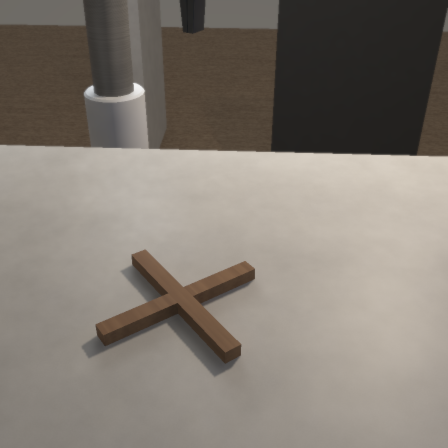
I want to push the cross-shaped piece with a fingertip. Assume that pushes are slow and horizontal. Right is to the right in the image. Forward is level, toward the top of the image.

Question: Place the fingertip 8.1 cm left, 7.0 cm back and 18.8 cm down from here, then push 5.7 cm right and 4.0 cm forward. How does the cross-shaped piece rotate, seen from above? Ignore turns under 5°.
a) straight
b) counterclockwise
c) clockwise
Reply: c
